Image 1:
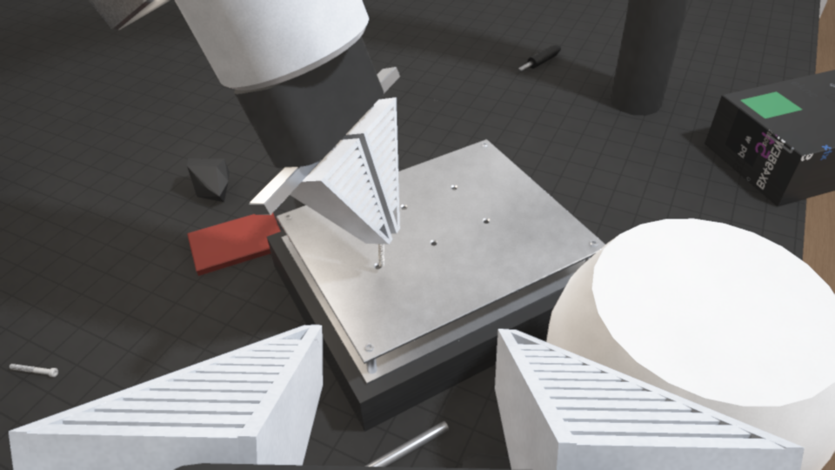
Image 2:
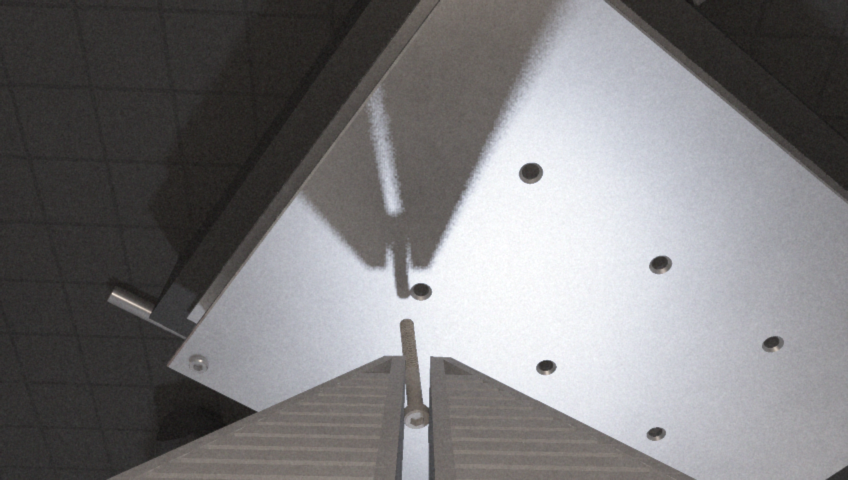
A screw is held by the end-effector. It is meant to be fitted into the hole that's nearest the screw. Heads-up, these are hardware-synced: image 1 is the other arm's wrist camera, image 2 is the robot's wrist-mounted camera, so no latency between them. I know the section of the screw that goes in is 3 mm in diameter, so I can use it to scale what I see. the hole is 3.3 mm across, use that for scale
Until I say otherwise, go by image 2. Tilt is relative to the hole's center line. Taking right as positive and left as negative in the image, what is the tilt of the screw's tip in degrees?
-5°
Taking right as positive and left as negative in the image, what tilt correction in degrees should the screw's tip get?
5°
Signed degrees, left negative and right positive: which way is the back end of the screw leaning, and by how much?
+5°
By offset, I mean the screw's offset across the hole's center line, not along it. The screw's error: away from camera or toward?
Away from the camera.
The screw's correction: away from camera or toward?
Toward the camera.
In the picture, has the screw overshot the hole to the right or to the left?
It has overshot to the left.
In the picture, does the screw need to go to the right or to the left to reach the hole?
It needs to go to the right.
